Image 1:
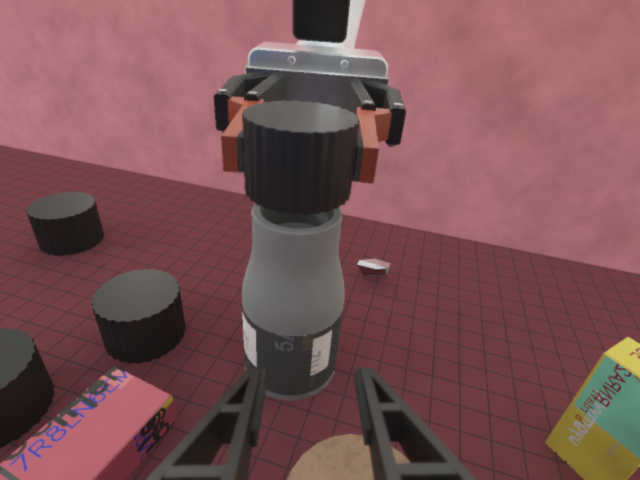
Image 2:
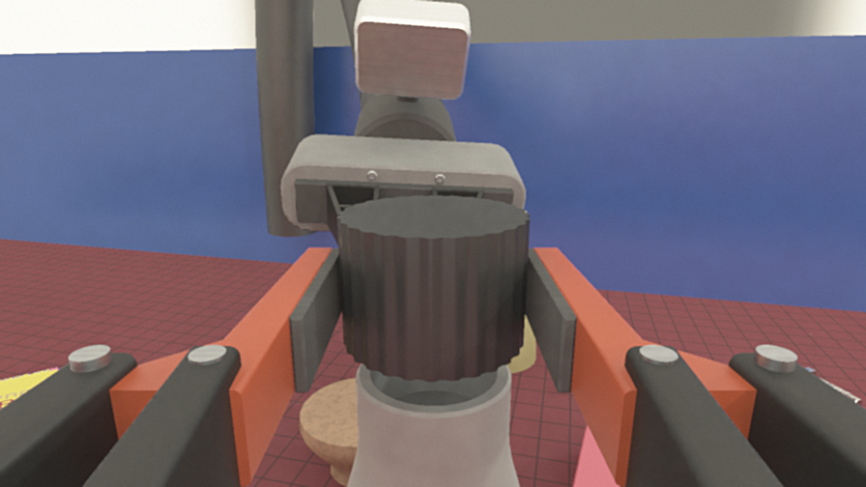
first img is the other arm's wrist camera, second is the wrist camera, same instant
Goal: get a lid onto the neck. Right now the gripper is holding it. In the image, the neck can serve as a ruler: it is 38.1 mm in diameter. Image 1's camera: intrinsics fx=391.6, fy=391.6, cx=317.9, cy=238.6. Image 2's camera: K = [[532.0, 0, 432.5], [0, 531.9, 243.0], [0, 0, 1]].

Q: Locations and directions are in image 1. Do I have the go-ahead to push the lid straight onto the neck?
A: Yes. It's lined up and straight, so guide it straight on.

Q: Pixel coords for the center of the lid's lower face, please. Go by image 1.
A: (298, 189)

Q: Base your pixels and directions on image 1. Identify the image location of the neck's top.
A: (297, 209)

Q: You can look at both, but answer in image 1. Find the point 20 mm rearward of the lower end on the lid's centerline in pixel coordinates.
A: (300, 141)

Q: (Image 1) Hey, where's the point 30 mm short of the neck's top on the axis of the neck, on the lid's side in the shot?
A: (300, 140)

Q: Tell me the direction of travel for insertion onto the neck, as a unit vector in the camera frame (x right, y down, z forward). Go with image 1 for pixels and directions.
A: [-0.07, 0.84, 0.53]

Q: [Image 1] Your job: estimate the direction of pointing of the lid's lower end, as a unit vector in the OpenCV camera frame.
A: [-0.07, 0.84, 0.53]

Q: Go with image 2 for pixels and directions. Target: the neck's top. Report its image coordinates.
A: (433, 370)

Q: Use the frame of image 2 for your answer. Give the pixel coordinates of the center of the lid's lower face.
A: (433, 335)

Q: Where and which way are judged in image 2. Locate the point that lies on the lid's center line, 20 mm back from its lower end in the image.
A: (433, 256)

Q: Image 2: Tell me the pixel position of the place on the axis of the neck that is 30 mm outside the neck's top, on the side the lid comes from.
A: (433, 253)

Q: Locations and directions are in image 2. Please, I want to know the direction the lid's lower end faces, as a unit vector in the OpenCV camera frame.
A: [0.00, 0.96, 0.27]

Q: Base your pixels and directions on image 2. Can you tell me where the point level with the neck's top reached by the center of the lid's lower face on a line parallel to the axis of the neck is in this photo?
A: (433, 370)

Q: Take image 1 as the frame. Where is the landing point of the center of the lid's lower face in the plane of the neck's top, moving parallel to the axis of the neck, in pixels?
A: (297, 209)
